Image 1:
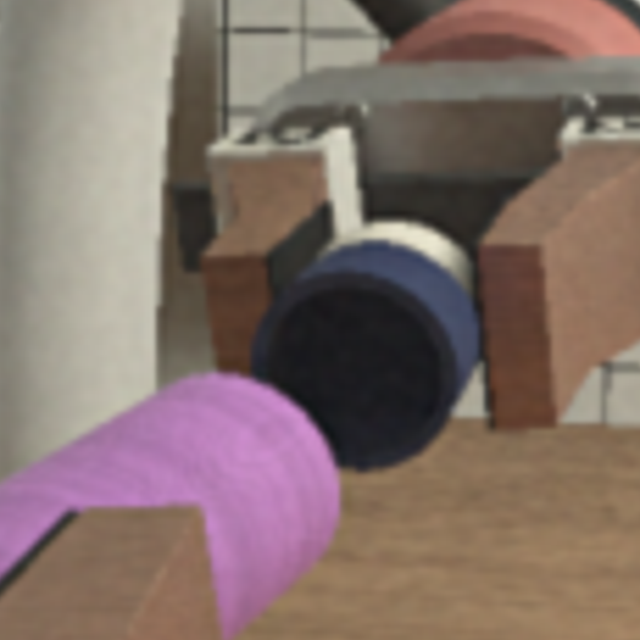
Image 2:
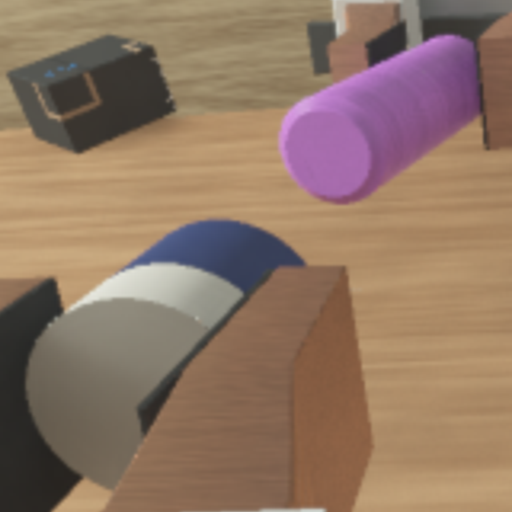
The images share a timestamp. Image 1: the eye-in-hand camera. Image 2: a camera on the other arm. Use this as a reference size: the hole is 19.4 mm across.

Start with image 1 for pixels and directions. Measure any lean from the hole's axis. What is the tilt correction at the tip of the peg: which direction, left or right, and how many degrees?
Left, 10°
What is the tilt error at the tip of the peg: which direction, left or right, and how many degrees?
Right, 10°
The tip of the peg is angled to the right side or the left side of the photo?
It is angled to the right side.
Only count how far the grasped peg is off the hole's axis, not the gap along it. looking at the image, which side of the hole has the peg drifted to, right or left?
right
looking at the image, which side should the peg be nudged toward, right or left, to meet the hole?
left
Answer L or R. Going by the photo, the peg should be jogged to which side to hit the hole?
L
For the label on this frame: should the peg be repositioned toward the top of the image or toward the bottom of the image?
Bottom
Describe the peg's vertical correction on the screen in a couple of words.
Move it down
